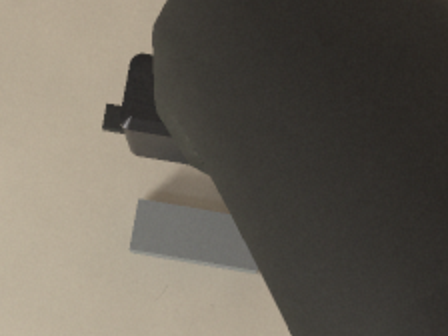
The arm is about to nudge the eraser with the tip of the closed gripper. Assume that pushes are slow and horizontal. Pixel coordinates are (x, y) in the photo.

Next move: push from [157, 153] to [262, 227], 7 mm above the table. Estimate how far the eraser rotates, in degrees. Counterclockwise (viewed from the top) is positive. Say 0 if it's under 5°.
-8
